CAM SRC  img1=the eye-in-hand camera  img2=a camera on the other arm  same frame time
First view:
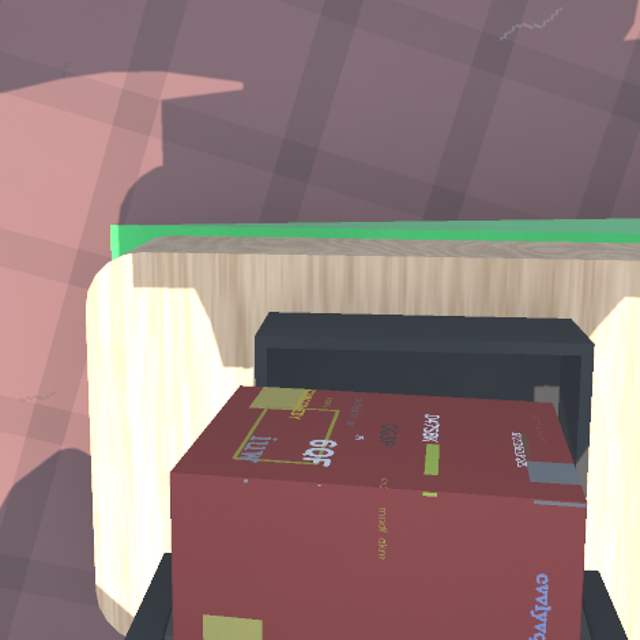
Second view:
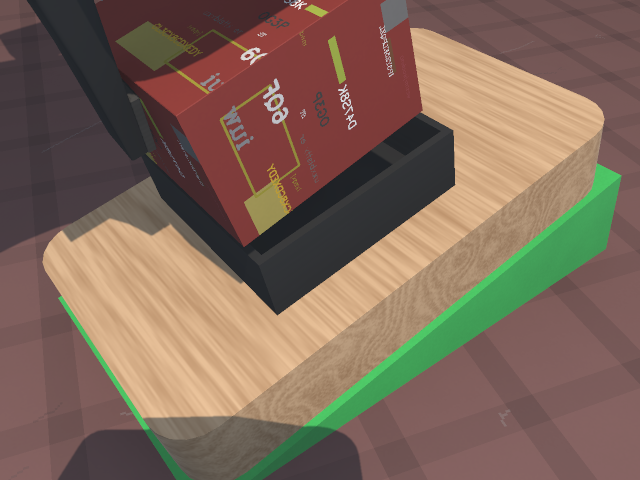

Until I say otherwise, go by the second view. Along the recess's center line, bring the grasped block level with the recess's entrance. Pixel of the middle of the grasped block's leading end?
(278, 156)
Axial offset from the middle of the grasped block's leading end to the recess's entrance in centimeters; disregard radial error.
0.9 cm
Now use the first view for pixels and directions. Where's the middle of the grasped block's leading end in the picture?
(389, 540)
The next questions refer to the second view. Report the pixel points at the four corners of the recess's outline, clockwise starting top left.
(148, 149), (306, 56), (441, 131), (261, 255)
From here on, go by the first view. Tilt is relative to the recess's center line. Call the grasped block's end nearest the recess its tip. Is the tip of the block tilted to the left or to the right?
The tip is tilted to the right.
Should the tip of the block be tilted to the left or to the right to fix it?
The tip should be tilted to the left.
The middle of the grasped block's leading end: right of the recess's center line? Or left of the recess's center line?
left
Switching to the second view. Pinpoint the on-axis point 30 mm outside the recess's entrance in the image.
(261, 40)
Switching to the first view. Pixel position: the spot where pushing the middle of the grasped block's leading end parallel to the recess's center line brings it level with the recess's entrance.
(389, 515)
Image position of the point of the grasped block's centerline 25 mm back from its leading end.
(376, 624)
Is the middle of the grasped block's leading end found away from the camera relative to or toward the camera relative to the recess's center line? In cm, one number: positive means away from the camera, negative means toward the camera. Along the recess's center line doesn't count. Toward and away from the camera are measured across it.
0.3
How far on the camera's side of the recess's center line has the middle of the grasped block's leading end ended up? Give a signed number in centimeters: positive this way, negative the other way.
-0.3
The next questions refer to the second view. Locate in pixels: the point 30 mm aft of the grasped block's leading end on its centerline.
(230, 25)
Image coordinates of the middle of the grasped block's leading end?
(270, 128)
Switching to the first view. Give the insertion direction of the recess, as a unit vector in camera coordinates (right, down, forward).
[0.07, -0.14, 0.99]
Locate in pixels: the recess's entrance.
(418, 499)
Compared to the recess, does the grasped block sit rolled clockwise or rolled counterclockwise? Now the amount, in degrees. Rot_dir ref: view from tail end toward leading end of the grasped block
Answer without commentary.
0°
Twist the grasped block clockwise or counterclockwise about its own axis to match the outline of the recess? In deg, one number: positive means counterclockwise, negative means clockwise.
0
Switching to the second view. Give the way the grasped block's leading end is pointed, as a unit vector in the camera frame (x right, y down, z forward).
[0.24, 0.63, 0.74]
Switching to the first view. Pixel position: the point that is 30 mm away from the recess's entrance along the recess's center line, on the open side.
(426, 590)
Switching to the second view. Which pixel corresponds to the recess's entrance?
(287, 140)
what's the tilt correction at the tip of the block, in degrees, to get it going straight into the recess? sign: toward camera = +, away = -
+2°
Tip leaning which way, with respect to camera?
Away from the camera.
